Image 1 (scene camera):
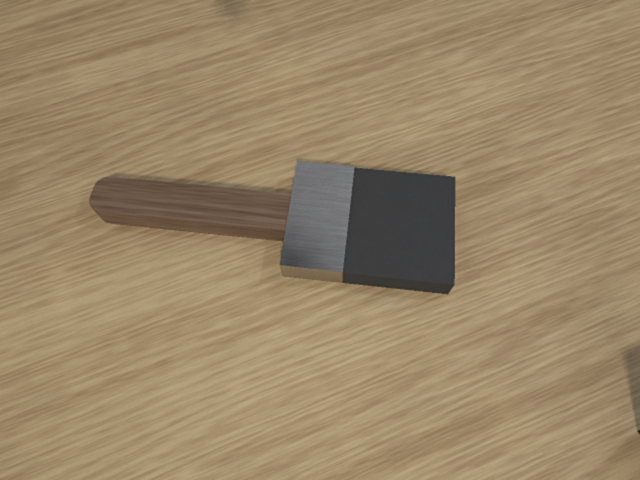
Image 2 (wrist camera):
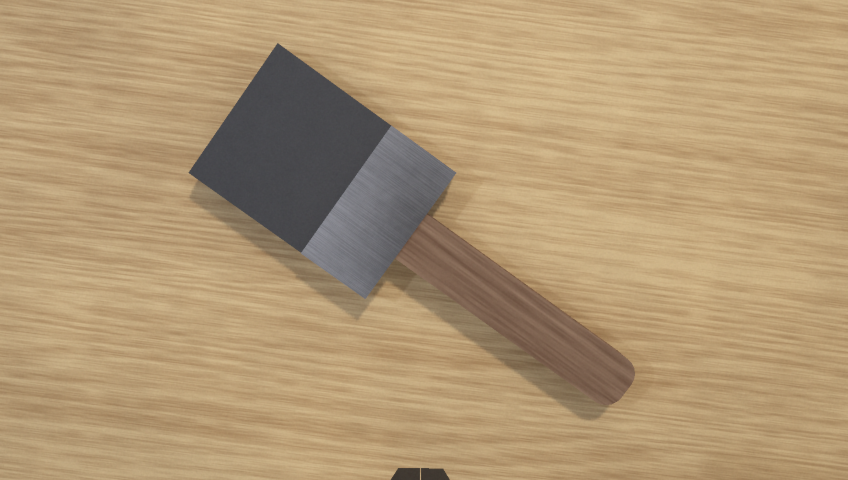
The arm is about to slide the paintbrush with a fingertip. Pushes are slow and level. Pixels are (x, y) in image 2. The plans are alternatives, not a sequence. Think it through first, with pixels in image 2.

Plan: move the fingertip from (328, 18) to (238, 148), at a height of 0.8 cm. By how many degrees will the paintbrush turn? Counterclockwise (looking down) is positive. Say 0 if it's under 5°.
Center of mass: (394, 222)
Looking along the push, its line passes 5.6 cm right of the center of mass.
Pushing on the right turns it counterclockwise.
Answer: 24

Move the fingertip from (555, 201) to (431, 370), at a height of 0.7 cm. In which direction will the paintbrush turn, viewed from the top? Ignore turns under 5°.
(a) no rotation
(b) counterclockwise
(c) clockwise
Center of mass: (394, 222)
Looking along the push, its line passes 4.0 cm left of the center of mass.
Pushing on the left turns it clockwise.
Answer: c

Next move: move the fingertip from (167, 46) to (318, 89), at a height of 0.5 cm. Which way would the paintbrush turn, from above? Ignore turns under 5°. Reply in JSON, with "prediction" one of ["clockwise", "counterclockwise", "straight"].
Center of mass: (394, 222)
Looking along the push, its line passes 3.6 cm left of the center of mass.
Pushing on the left turns it clockwise.
Answer: {"prediction": "clockwise"}

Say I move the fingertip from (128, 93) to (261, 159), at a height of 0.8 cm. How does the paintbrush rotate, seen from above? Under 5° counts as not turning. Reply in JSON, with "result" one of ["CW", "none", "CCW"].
Center of mass: (394, 222)
The line of the push goes through the center of mass.
That leaves almost no lever to turn it.
Answer: {"result": "none"}

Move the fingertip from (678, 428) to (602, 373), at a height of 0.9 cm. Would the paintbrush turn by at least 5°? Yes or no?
Center of mass: (394, 222)
The line of the push goes through the center of mass.
That leaves almost no lever to turn it.
Answer: No

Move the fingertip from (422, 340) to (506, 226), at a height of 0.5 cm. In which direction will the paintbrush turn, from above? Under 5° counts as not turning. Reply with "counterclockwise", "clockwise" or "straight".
Center of mass: (394, 222)
Looking along the push, its line passes 3.2 cm right of the center of mass.
Pushing on the right turns it counterclockwise.
Answer: counterclockwise
